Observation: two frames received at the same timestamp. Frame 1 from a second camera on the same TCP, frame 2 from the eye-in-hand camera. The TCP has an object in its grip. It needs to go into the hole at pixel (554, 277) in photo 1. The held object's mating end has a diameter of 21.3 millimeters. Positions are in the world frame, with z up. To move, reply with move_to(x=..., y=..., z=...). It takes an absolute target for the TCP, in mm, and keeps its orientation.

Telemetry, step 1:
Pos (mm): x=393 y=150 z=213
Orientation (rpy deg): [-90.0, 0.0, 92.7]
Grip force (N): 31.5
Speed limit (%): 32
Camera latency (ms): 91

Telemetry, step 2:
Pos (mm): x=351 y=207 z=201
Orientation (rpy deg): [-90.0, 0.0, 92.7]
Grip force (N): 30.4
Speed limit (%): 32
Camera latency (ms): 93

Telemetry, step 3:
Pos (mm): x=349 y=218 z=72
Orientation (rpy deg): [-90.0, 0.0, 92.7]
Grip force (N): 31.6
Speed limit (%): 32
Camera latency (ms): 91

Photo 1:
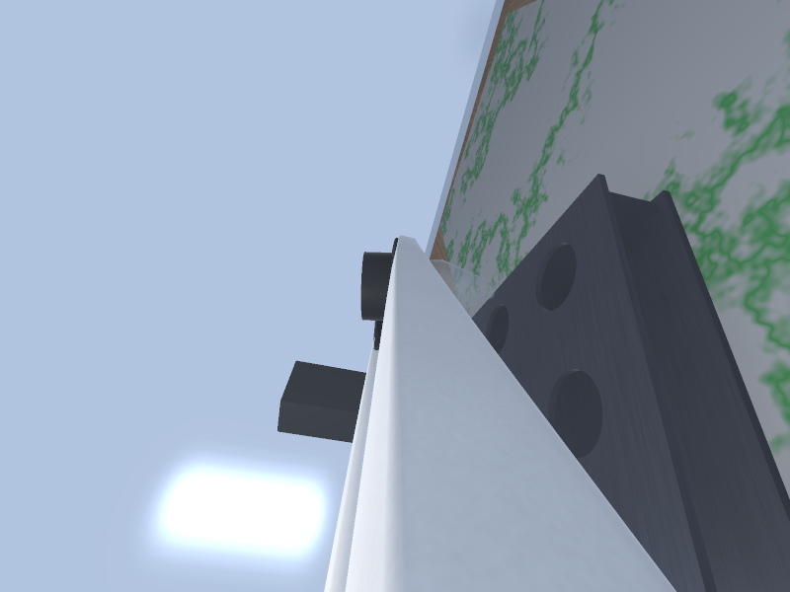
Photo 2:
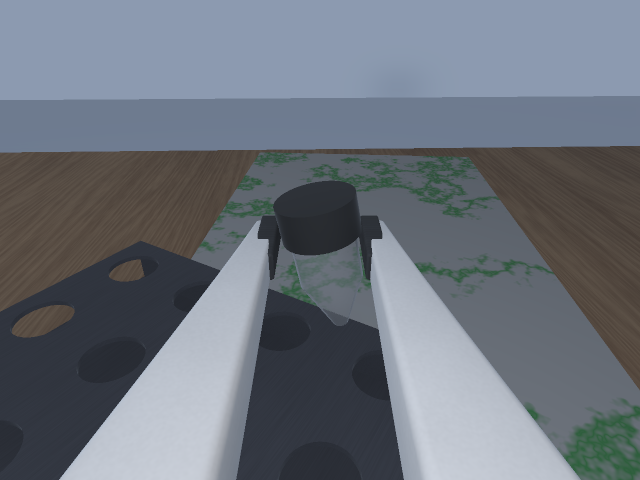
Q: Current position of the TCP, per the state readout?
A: x=349 y=218 z=72

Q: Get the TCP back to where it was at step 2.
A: move_to(x=351, y=207, z=201)

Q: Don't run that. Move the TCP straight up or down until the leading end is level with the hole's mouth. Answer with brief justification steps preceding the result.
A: Now at x=349 y=218 z=72
Move by x=0 y=0 z=-13
x: 349 + 0 = 349
y: 218 + 0 = 218
z: 72 - 13 = 59
So: move_to(x=349, y=218, z=59)

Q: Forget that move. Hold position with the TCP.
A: move_to(x=349, y=218, z=72)

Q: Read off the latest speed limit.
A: 32%
